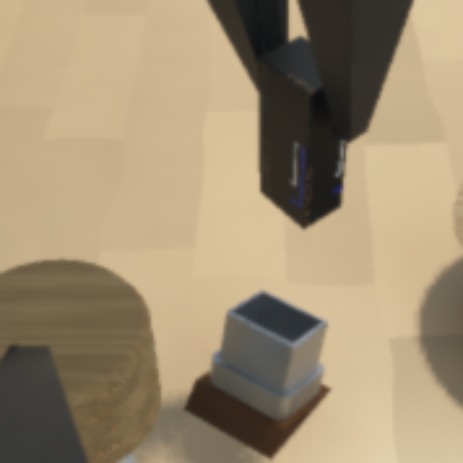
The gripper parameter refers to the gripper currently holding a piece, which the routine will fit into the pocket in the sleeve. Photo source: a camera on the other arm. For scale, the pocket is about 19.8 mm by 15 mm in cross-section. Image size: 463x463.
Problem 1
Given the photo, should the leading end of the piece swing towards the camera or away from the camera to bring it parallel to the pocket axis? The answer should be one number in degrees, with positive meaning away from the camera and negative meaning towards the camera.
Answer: -21
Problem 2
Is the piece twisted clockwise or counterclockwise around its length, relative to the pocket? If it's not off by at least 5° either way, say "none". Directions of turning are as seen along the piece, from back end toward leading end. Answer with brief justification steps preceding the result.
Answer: Across its leading end, its midline runs from (282, 211) to (317, 190)
Matched to the pocket, that would run from (287, 214) to (312, 187)
So it's rolled about 15° clockwise
Answer: Clockwise
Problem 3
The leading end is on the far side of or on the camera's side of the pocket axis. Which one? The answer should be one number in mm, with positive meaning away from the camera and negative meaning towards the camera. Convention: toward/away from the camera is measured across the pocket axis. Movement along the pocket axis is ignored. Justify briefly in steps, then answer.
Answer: Leading end at (300, 200), pocket at (277, 316)
Gap along the axis ≈ 30.0 mm
Pushed straight in, it lands at (280, 300)
Its miss has a component of 16.3 px away from the camera
Scale that way ≈ 1.9 px/mm
Offset = 16.3 / 1.9 = 8.6 mm
Answer: 8.6
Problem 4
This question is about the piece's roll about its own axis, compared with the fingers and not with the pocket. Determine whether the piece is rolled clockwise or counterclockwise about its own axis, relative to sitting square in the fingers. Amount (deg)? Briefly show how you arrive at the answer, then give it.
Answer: Across its leading end, its midline runs from (282, 211) to (317, 190)
Square in the fingers, that would run from (283, 211) to (316, 190)
So it's rolled about 2° clockwise
Answer: 2° clockwise
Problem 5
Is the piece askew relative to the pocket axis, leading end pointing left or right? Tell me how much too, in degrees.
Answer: 6° right
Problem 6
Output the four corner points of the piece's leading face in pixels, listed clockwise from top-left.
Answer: (262, 193), (296, 173), (338, 208), (303, 229)
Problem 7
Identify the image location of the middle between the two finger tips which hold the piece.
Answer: (312, 116)
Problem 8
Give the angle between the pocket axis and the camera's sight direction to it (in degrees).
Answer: 59
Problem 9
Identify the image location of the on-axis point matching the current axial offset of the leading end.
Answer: (297, 214)
